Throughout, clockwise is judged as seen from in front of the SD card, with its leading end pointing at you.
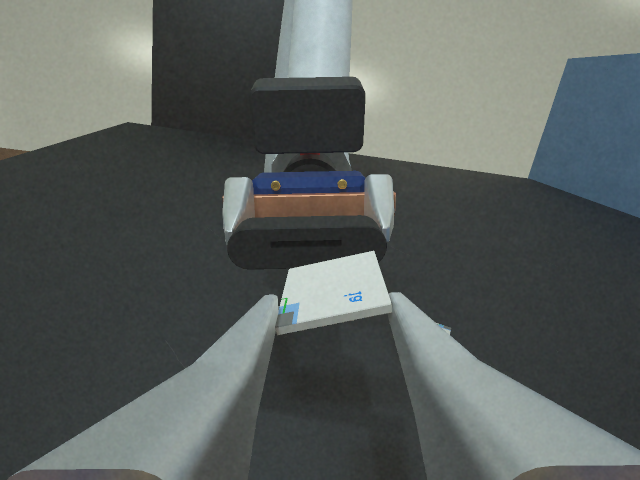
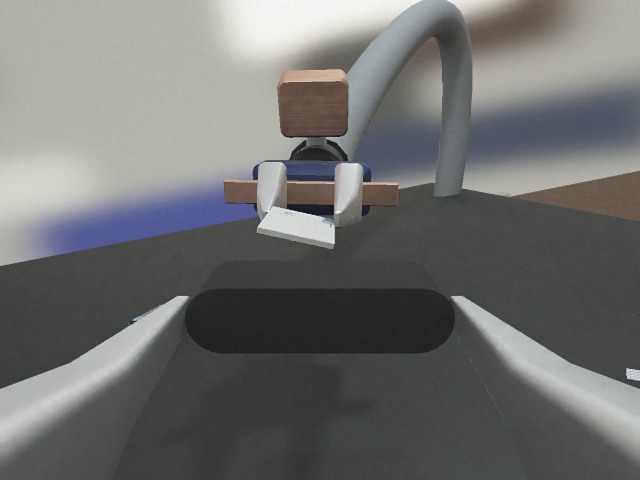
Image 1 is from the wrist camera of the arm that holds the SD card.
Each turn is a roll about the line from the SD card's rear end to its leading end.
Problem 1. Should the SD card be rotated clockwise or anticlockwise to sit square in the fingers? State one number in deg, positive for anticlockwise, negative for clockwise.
+12
